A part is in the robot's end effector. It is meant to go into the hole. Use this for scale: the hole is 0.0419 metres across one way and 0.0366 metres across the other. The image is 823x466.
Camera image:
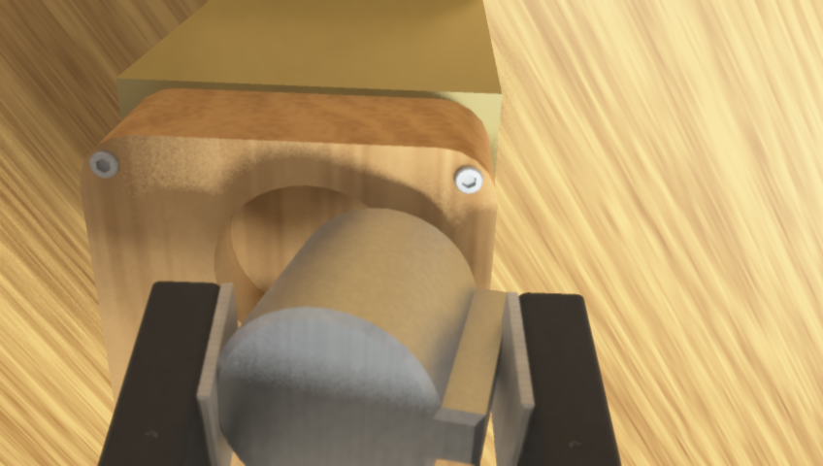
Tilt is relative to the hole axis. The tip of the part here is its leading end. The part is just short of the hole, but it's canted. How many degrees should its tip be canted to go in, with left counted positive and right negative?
+10°

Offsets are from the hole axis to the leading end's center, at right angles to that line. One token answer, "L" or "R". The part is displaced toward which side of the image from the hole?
R

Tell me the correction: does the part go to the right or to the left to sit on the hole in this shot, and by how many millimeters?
To the left, 14.3 millimeters

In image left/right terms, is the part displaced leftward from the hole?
No

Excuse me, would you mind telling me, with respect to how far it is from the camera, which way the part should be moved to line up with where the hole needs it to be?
Farther from the camera

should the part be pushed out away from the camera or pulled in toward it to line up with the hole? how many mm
pushed out away from the camera, 5.2 mm
